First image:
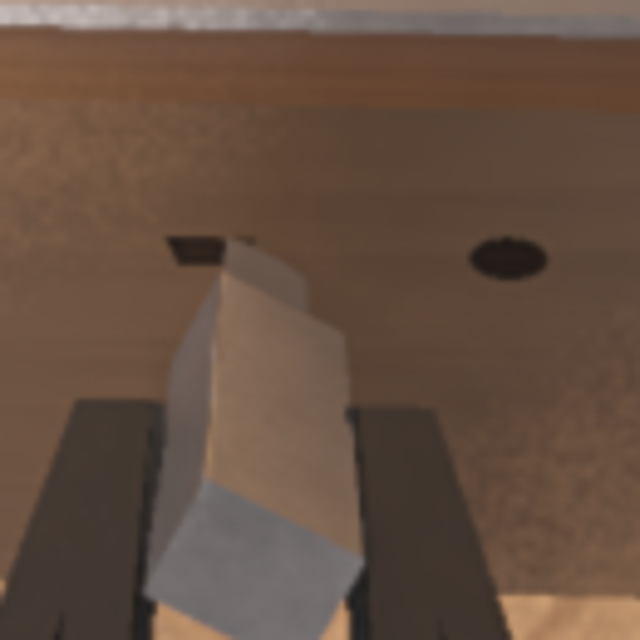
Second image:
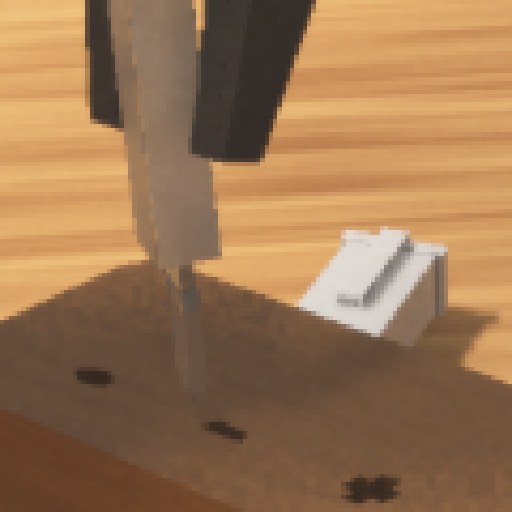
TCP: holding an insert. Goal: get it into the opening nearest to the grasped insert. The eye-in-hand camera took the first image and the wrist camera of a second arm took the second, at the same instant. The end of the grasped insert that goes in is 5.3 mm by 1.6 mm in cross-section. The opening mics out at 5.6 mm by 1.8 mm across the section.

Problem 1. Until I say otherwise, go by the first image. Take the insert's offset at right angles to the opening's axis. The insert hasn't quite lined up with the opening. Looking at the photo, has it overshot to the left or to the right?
It has overshot to the right.
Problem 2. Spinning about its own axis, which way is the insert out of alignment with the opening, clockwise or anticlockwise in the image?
It's out clockwise.
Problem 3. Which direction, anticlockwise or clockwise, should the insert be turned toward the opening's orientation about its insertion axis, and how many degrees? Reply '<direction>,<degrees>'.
anticlockwise,26.6
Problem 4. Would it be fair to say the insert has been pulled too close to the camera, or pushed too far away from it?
pulled
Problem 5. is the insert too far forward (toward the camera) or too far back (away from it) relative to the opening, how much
too far forward, 1 mm
